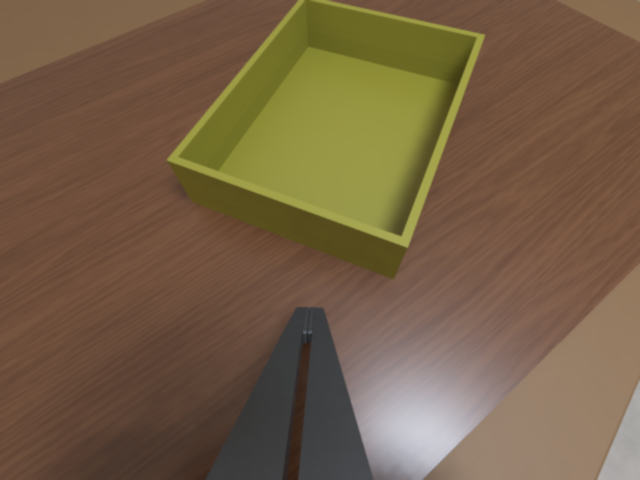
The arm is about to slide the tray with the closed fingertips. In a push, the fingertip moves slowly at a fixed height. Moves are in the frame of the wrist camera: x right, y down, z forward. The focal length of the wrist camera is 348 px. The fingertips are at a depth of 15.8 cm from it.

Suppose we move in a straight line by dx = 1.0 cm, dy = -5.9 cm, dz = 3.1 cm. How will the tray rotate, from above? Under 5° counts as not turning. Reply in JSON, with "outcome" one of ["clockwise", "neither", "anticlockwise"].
{"outcome": "neither"}
